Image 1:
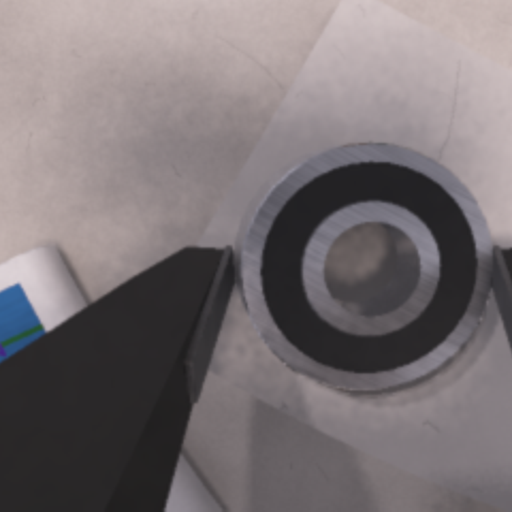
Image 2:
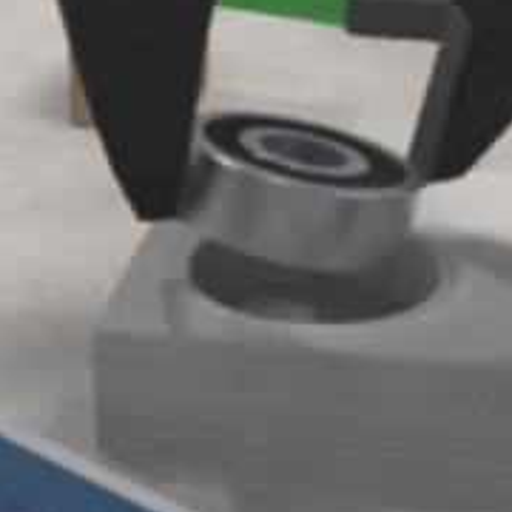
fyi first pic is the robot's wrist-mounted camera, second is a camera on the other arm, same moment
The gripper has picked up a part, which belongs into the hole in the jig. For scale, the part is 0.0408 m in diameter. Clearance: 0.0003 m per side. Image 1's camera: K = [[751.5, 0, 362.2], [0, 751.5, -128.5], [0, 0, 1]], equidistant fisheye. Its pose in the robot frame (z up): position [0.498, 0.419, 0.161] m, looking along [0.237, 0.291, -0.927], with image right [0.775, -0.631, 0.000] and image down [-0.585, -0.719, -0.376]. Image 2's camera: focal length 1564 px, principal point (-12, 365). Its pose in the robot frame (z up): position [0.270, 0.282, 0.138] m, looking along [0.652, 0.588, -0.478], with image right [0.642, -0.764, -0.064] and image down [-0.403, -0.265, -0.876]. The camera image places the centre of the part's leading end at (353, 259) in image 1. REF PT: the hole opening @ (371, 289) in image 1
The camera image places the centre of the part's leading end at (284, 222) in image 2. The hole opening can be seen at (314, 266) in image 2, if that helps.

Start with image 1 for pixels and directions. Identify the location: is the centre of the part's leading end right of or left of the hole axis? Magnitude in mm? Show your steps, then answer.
Leading end at (353, 259), hole at (371, 289)
Gap along the axis ≈ 5.8 mm
Pushed straight in, it lands at (354, 255)
Its miss has a component of 16.9 px left
Scale that way ≈ 5.64 px/mm
Offset = 16.9 / 5.64 = 3.0 mm
Final answer: Left, 3.0 mm
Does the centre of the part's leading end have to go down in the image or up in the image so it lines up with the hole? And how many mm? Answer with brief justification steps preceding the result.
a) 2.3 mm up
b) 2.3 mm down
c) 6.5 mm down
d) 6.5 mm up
Leading end at (353, 259), hole at (371, 289)
Gap along the axis ≈ 5.8 mm
Pushed straight in, it lands at (354, 255)
Its miss has a component of 34.7 px up in the image
Scale that way ≈ 5.32 px/mm
Offset = 34.7 / 5.32 = 6.5 mm
Final answer: c
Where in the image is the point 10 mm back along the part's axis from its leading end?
(368, 266)
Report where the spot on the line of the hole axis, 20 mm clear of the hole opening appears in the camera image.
(372, 311)
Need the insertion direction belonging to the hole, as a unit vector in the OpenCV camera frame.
[0.00, 0.38, 0.93]
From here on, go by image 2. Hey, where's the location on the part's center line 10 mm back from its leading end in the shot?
(299, 167)
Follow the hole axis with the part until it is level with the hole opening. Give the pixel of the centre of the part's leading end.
(283, 253)
